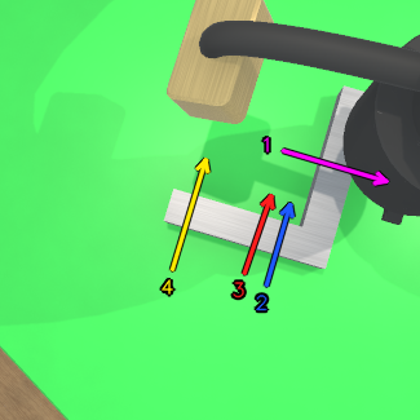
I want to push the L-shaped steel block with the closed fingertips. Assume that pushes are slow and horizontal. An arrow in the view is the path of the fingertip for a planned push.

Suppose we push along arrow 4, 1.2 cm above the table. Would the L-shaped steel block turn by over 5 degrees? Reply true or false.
true

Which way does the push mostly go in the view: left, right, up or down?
up

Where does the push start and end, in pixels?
From [172, 269] to [205, 160]
